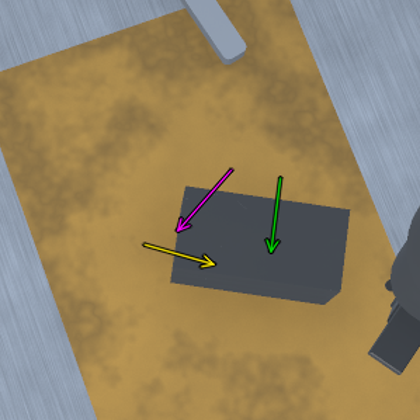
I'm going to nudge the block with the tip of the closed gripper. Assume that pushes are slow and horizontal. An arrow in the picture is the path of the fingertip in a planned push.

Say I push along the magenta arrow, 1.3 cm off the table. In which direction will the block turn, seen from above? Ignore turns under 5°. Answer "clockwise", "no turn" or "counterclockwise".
counterclockwise
